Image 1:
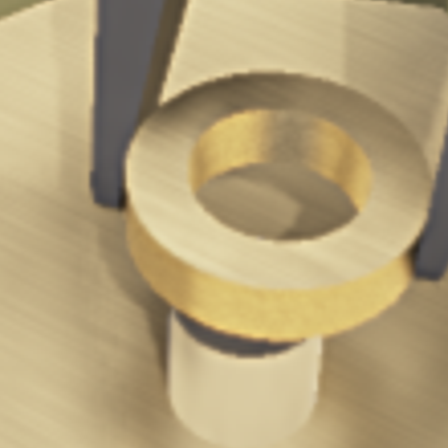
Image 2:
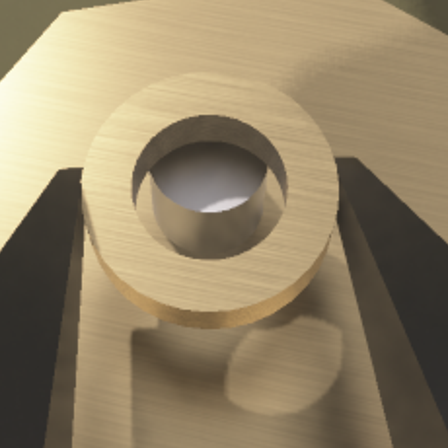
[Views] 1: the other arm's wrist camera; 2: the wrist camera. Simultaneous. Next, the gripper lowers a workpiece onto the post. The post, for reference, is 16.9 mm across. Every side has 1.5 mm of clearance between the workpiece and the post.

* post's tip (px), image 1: [248, 296]
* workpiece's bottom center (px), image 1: [274, 225]
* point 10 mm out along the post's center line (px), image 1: [252, 233]
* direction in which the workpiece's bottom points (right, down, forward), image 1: [-0.08, 0.71, 0.70]
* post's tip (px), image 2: [208, 155]
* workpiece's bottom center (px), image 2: [209, 208]
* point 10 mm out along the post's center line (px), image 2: [208, 123]
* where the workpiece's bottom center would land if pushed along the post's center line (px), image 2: [209, 214]
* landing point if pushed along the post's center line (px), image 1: [273, 238]
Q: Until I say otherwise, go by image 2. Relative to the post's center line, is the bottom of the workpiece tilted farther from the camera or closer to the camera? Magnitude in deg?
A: 1° farther
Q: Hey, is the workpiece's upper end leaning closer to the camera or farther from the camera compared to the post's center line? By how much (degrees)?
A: 1° closer
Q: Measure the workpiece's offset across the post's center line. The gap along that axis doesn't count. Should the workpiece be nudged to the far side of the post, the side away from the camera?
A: Yes
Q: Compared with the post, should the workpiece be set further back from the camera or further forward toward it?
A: Further back
